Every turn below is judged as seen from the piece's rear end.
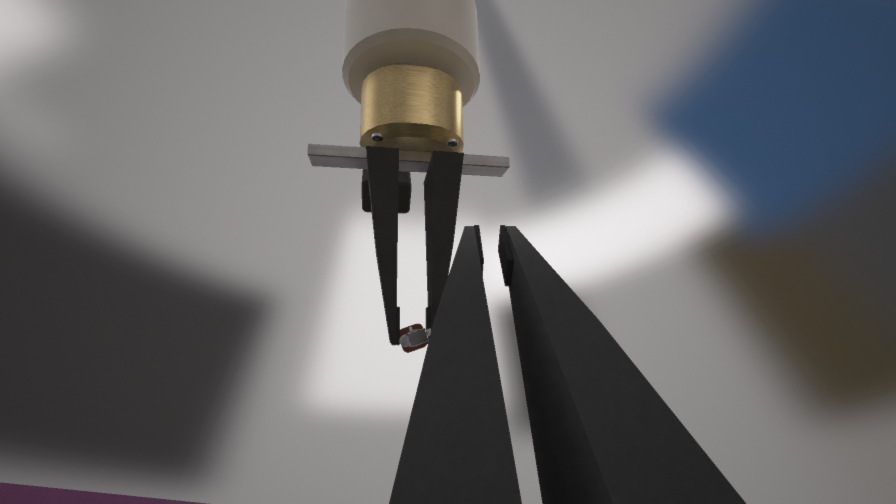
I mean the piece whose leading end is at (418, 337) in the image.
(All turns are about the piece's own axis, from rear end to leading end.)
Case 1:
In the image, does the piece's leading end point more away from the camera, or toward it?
toward
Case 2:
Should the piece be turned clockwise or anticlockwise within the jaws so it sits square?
anticlockwise
